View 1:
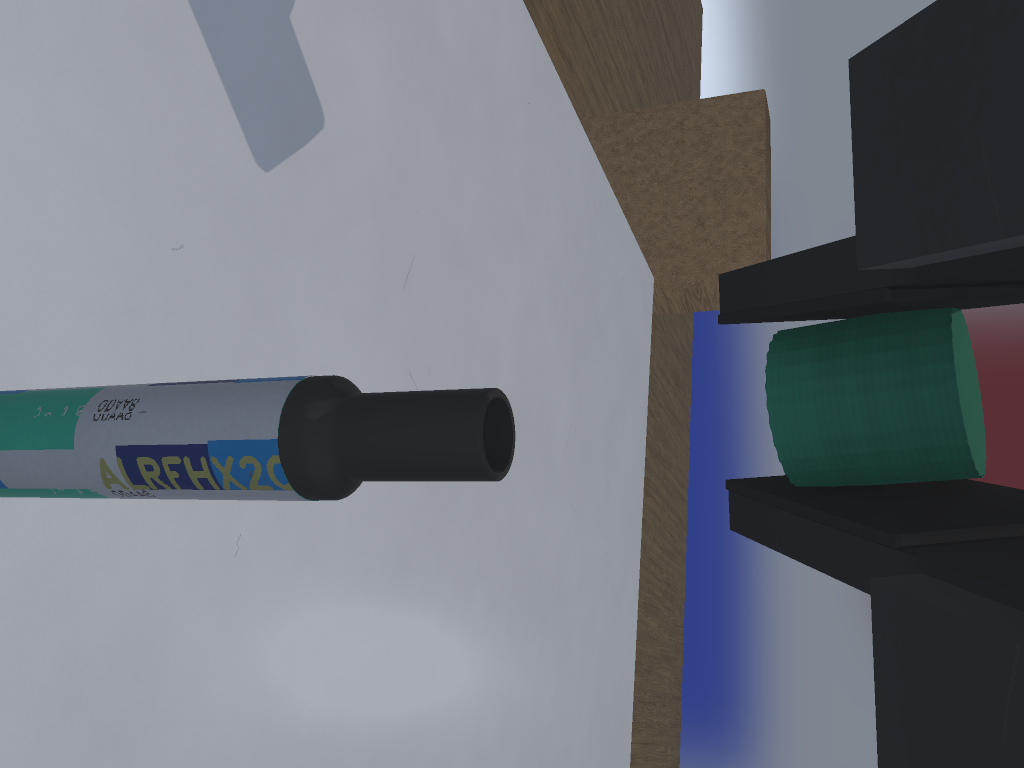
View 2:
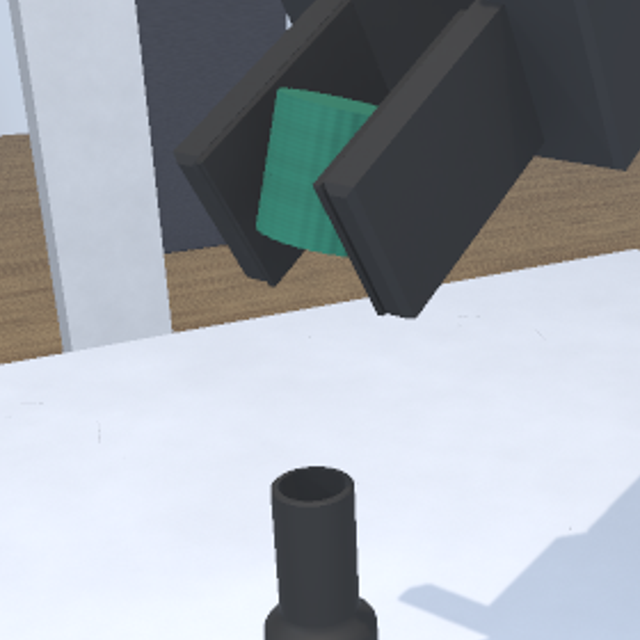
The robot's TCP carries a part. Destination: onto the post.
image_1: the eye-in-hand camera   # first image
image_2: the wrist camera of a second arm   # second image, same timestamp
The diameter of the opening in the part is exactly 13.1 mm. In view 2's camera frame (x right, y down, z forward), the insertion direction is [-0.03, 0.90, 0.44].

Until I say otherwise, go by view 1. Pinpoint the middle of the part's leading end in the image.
[792, 409]
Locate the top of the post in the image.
[498, 434]
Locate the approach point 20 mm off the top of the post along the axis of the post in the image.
[661, 431]
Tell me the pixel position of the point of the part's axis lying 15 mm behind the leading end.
[949, 390]
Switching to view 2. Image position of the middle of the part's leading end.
[323, 239]
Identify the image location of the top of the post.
[312, 484]
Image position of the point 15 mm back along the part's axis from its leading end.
[345, 118]
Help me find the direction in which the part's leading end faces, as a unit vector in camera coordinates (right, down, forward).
[-0.23, 0.92, 0.31]
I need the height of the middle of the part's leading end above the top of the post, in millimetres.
34.5 mm
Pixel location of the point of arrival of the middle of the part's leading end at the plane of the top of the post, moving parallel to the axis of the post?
[336, 482]
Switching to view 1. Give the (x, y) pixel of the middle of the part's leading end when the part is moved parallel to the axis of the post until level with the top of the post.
[490, 417]
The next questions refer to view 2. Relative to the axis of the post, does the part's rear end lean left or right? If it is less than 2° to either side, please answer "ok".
Right
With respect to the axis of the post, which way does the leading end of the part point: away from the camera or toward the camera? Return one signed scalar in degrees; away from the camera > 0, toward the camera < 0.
-4.8
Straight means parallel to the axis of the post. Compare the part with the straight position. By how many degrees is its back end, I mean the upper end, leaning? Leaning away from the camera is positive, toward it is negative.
+4.8°
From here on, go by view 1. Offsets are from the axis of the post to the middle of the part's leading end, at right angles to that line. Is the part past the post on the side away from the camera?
No
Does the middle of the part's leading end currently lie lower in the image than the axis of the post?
No
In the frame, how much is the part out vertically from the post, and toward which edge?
2.1 mm, toward the top edge
